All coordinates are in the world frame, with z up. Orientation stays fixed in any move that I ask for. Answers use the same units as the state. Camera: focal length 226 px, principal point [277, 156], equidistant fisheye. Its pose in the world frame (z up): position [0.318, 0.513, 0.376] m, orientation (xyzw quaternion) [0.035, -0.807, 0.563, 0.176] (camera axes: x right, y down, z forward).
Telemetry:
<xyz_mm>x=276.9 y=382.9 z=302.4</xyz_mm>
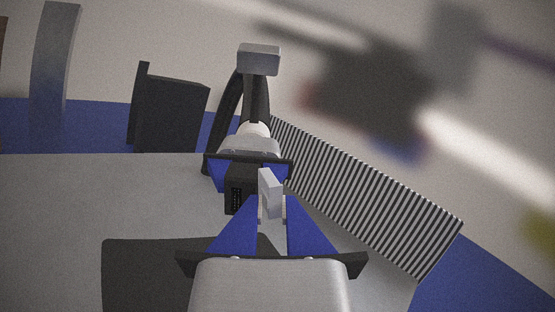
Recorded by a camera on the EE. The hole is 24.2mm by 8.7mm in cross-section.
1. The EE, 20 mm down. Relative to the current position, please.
x=0.0 y=0.0 z=-20.0
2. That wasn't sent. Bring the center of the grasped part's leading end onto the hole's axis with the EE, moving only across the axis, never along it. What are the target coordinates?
x=292.0 y=380.2 z=276.9
